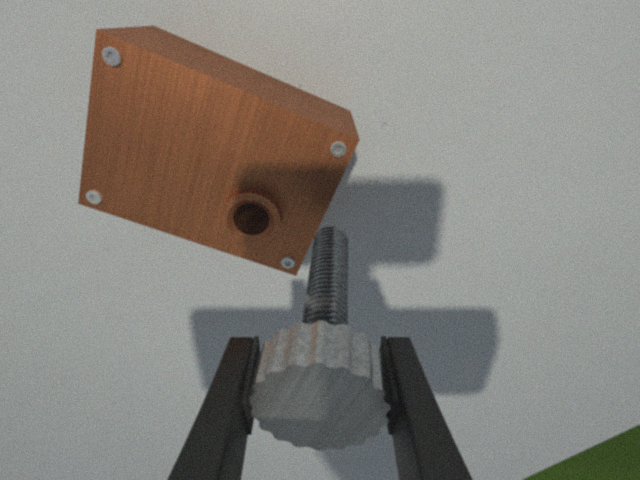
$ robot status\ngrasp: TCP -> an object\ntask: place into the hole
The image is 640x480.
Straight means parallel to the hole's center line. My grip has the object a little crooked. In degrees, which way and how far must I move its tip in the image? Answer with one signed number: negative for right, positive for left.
3°
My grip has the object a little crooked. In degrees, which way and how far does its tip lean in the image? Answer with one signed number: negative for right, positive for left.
-3°
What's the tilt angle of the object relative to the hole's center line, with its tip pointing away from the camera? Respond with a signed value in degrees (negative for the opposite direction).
-3
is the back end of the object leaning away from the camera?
yes
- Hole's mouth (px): (250, 222)
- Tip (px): (330, 240)
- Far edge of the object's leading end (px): (328, 253)
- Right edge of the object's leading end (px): (347, 243)
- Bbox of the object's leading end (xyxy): [314, 225, 347, 254]
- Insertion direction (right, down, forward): [0.00, -0.51, 0.86]
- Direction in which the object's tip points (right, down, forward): [0.06, -0.53, 0.84]
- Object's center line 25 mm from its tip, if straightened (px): (333, 284)
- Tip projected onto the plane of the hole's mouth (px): (330, 227)
